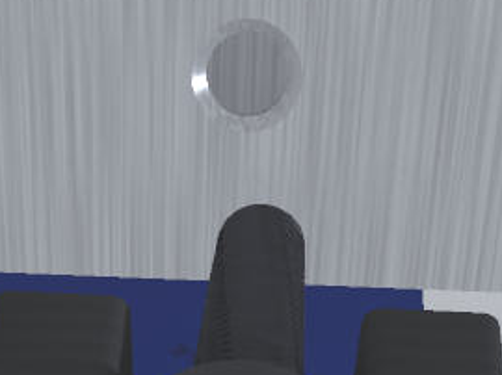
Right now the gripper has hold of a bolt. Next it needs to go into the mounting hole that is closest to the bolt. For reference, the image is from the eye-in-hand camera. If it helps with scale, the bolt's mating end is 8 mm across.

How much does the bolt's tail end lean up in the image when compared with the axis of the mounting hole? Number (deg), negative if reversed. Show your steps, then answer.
Tip at (260, 245)
20 mm back along its center line: (252, 330)
If it were straight, that would be at (257, 333)
The difference has a component of 2.8 px up in the image
At about 12.21 px/mm, that's 2.8 / 12.21 = 0.2 mm
Its tail end leans asin(0.2 / 20) = 1° that way, so its tip points down in the image
=> 1
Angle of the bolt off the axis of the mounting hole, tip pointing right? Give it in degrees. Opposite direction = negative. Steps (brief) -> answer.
Tip at (260, 245)
20 mm back along its center line: (252, 330)
If it were straight, that would be at (257, 333)
The difference has a component of 5.3 px left
At about 13.06 px/mm, that's 5.3 / 13.06 = 0.4 mm
Its tail end leans asin(0.4 / 20) = 1° that way, so its tip points right
=> 1
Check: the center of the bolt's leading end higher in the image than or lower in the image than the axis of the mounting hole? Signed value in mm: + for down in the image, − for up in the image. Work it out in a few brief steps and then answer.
Tip at (260, 245), mounting hole at (247, 76)
Gap along the axis ≈ 43.8 mm
Pushed straight in, it lands at (264, 118)
Its miss has a component of 41.0 px down in the image
Scale that way ≈ 8.94 px/mm
Offset = 41.0 / 8.94 = 4.6 mm
=> 4.6
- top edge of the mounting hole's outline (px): (247, 33)
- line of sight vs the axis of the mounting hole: 13°
